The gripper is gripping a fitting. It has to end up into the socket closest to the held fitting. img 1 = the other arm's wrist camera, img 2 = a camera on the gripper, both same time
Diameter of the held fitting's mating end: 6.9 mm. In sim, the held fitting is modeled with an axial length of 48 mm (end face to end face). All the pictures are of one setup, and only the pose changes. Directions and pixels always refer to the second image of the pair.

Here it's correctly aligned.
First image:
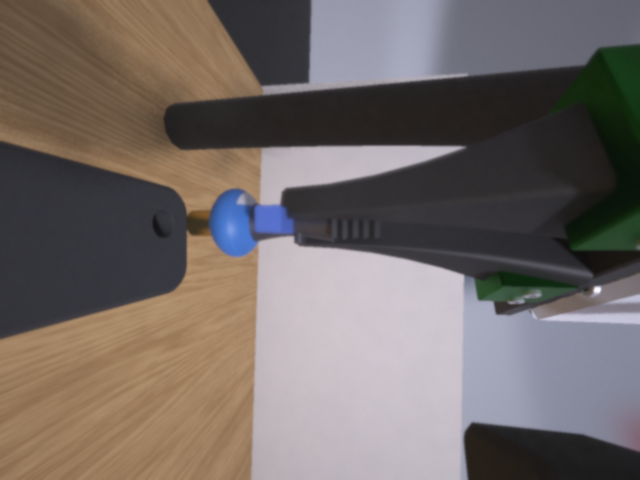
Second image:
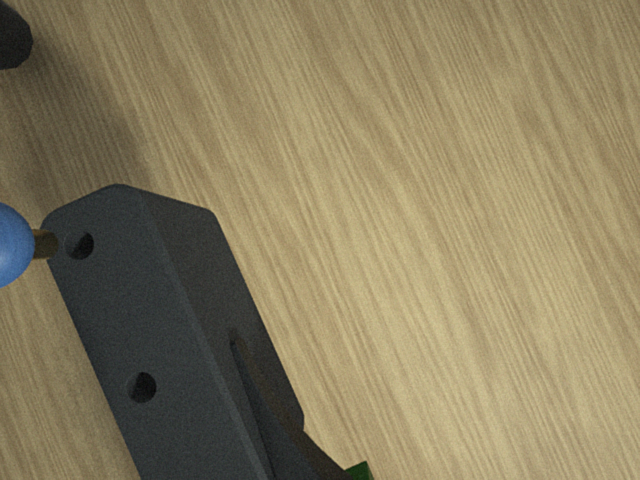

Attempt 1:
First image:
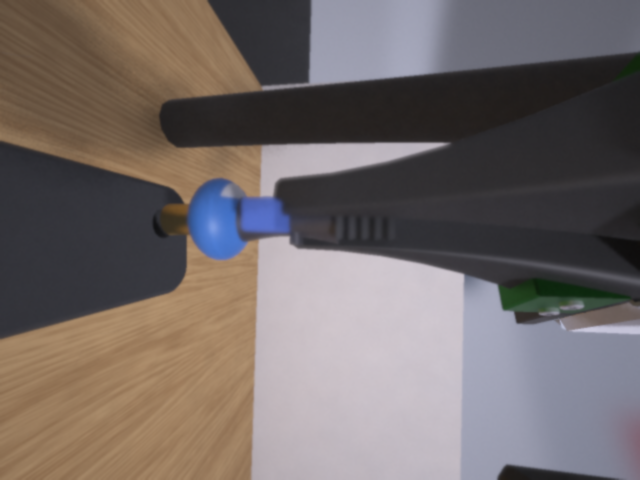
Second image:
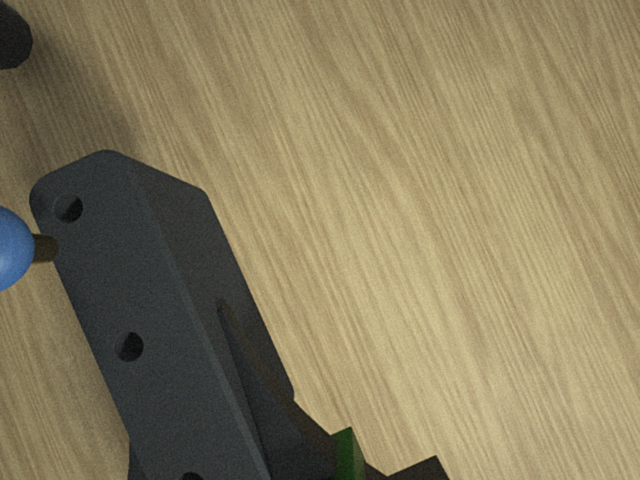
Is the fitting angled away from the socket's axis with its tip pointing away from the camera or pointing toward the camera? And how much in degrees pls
0 deg

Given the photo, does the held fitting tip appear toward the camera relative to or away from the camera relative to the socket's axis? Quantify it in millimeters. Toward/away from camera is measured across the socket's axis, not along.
toward, 5.3 mm

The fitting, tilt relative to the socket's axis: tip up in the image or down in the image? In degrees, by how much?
down, 1 deg

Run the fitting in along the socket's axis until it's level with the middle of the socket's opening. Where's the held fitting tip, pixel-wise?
(84, 248)

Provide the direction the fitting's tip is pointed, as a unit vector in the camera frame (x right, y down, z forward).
[0.01, 0.03, 1.00]
